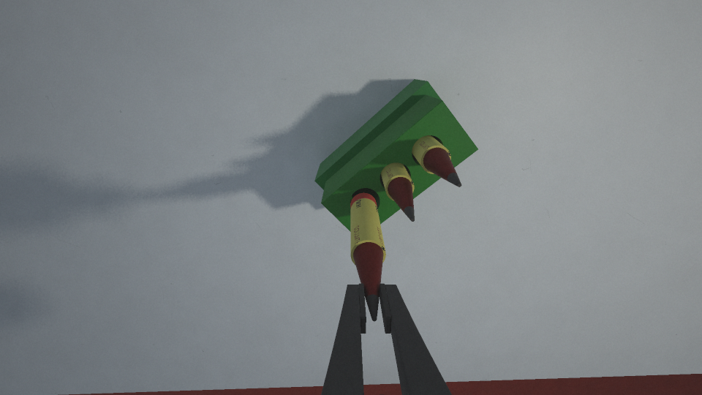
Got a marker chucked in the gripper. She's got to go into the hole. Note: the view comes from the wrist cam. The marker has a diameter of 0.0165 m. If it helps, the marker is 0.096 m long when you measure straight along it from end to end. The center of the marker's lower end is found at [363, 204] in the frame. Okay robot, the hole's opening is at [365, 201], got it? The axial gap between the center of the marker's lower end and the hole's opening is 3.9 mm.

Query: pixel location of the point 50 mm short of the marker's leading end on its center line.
[367, 246]

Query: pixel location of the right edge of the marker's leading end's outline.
[374, 203]

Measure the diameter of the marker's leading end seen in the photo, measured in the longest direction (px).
22 px

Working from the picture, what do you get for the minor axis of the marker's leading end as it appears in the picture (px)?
20 px

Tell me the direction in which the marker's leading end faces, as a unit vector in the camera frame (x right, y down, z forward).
[0.00, -0.39, 0.92]

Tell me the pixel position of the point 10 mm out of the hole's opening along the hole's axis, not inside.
[365, 208]

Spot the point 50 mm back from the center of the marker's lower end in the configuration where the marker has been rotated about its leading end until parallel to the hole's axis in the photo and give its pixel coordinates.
[367, 246]

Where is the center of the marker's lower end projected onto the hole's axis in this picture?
[365, 204]

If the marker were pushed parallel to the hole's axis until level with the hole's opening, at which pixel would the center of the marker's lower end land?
[363, 201]

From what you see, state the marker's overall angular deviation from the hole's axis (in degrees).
0°
